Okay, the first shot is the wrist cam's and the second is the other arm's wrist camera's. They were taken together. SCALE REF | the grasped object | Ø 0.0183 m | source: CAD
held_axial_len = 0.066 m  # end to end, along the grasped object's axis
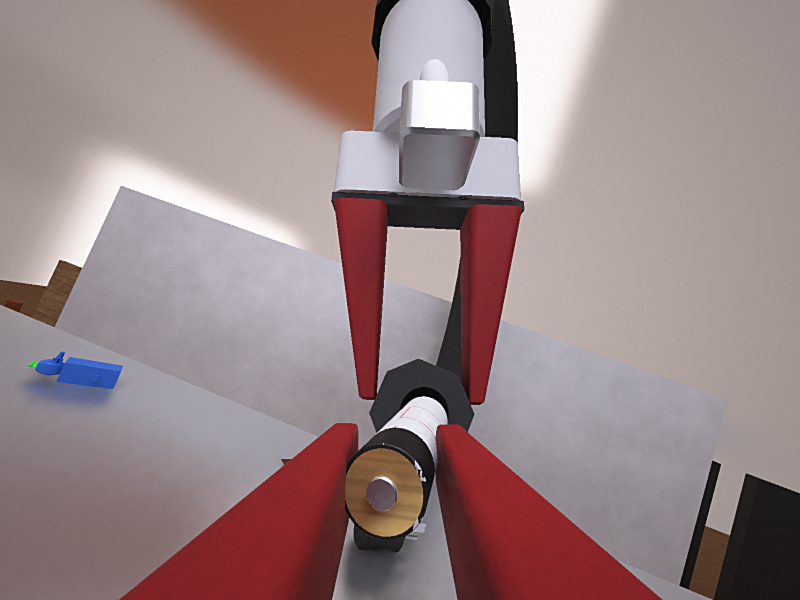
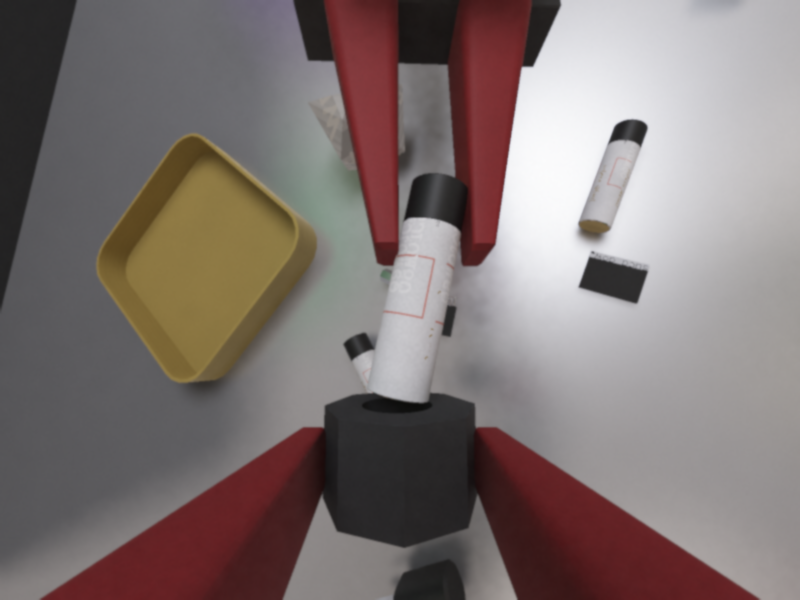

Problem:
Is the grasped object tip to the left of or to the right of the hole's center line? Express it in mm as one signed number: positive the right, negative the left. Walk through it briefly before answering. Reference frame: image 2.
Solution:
Leading end at [397, 394], hole at [397, 404]
Gap along the axis ≈ 2.2 mm
Pushed straight in, it lands at [397, 402]
Its miss has a component of 0.0 px to the right
Scale that way ≈ 3.48 px/mm
Offset = 0.0 / 3.48 = 0.0 mm
So: 0.0
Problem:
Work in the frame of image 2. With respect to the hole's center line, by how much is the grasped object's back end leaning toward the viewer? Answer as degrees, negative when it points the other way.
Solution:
-1
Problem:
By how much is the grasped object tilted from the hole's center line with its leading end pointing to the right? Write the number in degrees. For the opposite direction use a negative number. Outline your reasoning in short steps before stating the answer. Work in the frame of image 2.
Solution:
Leading end at [397, 394]
50 mm back along its center line: [430, 232]
If it were straight, that would be at [396, 227]
The difference has a component of 34.3 px to the right
At about 3.24 px/mm, that's 34.3 / 3.24 = 10.6 mm
Its back end leans asin(10.6 / 50) = 12° that way, so its leading end points to the left
So: -12
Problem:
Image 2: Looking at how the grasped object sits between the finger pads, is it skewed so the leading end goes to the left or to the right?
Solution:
Left
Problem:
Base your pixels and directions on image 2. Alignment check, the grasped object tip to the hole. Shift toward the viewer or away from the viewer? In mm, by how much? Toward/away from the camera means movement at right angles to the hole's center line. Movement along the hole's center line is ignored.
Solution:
Toward, 2.6 mm
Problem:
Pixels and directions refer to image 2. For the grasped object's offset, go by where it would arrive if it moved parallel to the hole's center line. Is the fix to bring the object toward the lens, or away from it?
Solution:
Toward the lens, 2.6 mm.
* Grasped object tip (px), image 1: [424, 420]
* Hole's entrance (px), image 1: [424, 412]
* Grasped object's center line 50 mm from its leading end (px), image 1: [398, 465]
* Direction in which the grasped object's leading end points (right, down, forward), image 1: [0.20, 0.14, 0.97]
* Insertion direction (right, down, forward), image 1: [-0.01, 0.16, 0.99]
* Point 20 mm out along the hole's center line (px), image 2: [397, 333]
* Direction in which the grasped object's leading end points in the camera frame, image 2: [-0.21, 0.97, -0.12]
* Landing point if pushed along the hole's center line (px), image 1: [423, 419]
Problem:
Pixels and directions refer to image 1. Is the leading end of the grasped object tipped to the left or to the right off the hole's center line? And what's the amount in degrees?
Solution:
Right, 12 deg
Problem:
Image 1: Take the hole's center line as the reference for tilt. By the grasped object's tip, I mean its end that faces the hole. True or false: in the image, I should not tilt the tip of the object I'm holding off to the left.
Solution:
False
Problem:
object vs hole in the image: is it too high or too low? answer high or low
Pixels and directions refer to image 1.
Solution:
low
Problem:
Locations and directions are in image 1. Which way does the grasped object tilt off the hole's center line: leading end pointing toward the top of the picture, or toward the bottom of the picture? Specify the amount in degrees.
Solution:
Up, 1 deg
